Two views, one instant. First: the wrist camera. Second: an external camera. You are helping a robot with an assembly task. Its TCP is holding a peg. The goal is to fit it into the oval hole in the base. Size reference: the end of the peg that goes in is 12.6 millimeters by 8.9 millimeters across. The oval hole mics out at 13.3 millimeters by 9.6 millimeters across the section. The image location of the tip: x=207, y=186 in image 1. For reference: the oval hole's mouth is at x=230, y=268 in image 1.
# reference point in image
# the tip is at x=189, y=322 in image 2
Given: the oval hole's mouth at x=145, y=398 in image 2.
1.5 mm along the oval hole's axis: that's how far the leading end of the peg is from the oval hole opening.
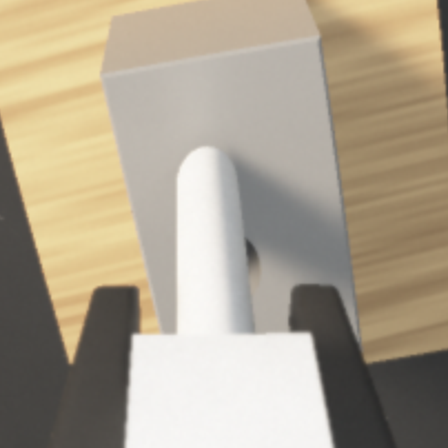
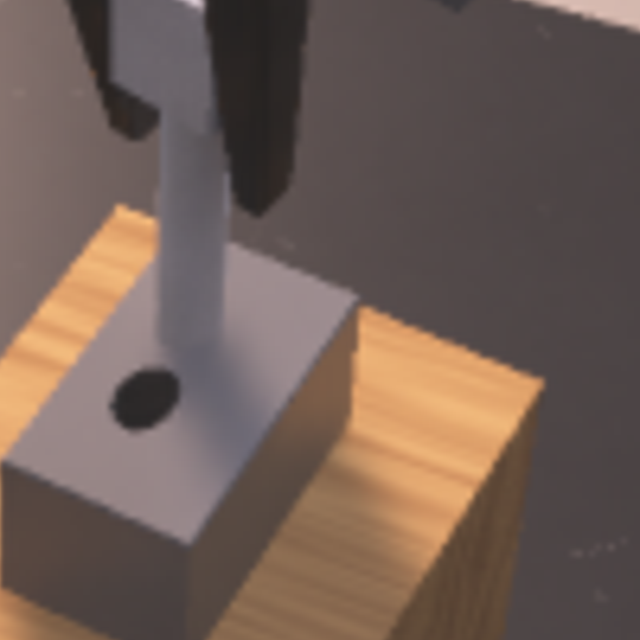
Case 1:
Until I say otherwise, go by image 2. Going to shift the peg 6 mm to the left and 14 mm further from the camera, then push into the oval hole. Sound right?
Not yet. That move goes the wrong way. Roll the peg 10.8 deg anticlockwise, as seen from its tail end. Move the peg 6 mm to the left and 14 mm nearer to the camera. Then push it straight in.
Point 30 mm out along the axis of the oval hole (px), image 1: x=239, y=381
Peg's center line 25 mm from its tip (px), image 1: x=212, y=270
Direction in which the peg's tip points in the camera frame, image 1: [0.00, -0.45, 0.89]
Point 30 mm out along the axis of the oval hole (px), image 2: x=149, y=263
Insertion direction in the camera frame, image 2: [-0.02, 0.71, 0.70]
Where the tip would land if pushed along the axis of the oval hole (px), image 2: x=188, y=329
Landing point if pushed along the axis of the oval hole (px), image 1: x=207, y=181
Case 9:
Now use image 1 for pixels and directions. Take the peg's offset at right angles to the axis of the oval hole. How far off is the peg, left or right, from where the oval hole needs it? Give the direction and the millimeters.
2 mm left
